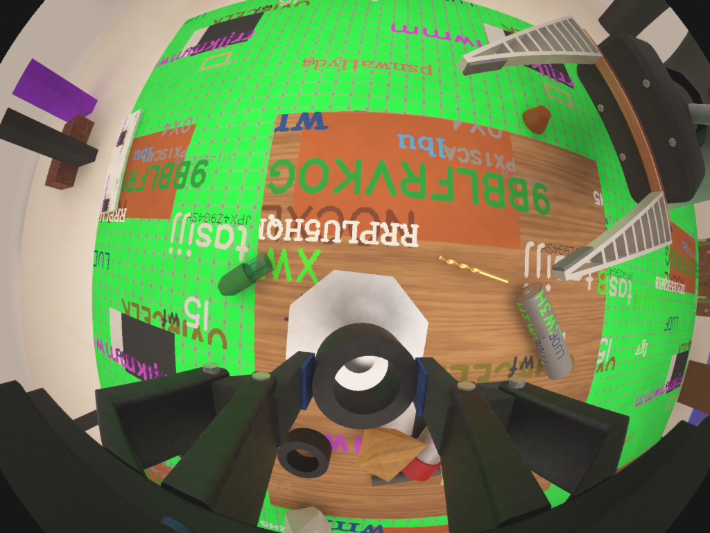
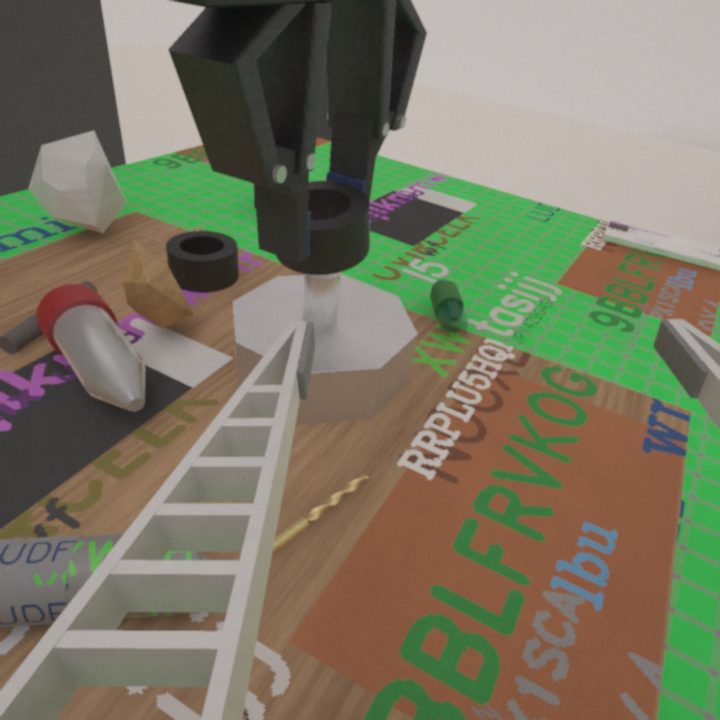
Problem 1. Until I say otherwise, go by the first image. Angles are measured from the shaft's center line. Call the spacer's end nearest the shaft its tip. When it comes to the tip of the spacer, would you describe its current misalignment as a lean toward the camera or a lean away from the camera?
Toward
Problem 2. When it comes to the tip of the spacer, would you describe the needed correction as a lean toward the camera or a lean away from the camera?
Away
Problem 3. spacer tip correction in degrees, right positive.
10
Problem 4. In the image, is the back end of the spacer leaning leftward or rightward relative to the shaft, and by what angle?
Rightward, 10°
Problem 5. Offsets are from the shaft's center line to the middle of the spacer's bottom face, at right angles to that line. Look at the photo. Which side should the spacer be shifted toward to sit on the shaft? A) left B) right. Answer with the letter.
A
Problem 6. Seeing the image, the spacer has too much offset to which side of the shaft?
The right
